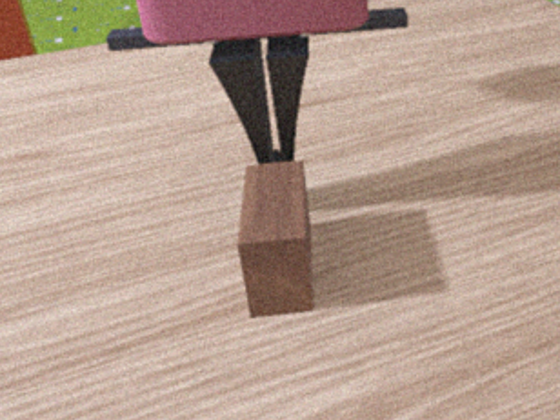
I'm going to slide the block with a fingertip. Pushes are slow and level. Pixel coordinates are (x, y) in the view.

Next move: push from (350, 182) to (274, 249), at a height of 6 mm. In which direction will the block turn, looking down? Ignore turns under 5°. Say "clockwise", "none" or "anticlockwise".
anticlockwise
